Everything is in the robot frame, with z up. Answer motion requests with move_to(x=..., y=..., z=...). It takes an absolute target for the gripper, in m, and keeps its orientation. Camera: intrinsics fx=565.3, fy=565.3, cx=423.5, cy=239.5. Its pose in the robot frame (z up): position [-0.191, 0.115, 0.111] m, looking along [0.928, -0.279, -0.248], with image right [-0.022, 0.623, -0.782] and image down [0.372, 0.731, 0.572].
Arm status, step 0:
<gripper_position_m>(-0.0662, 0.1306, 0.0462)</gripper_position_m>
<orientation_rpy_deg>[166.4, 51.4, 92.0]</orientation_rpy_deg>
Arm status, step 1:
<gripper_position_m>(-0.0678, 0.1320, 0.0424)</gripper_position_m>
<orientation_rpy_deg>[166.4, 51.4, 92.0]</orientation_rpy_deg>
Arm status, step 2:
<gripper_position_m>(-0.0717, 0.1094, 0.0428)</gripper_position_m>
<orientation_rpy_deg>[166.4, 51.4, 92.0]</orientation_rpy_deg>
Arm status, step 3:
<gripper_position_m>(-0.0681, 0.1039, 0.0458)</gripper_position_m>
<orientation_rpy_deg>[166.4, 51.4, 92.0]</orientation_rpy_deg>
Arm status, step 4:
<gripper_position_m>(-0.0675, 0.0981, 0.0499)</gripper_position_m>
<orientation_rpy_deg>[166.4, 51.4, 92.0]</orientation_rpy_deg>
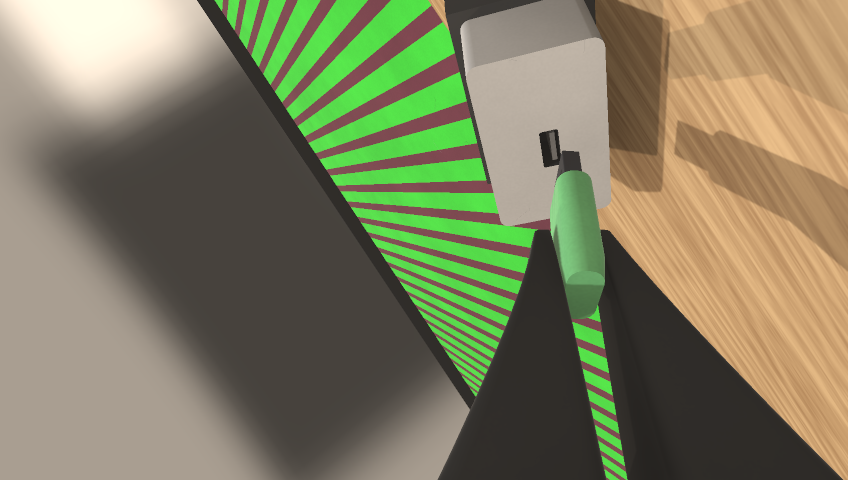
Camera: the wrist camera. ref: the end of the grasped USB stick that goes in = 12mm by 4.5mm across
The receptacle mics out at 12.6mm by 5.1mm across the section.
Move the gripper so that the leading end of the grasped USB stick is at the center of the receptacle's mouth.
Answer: move_to(x=-0.0643, y=0.0899, z=0.0470)
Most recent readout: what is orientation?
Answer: [166.4, 51.4, 92.0]
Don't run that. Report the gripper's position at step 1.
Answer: (-0.0678, 0.1320, 0.0424)
